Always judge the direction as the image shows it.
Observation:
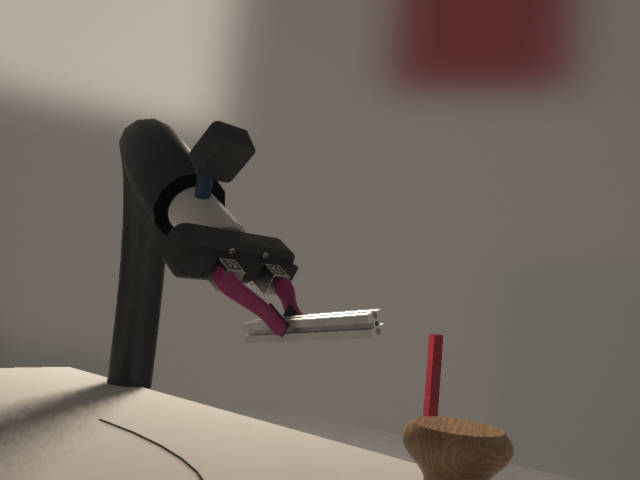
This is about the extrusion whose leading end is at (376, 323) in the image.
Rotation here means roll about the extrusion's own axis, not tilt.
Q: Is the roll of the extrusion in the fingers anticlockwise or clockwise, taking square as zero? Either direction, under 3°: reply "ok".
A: anticlockwise

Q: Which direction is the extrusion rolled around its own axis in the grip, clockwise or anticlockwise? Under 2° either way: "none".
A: anticlockwise
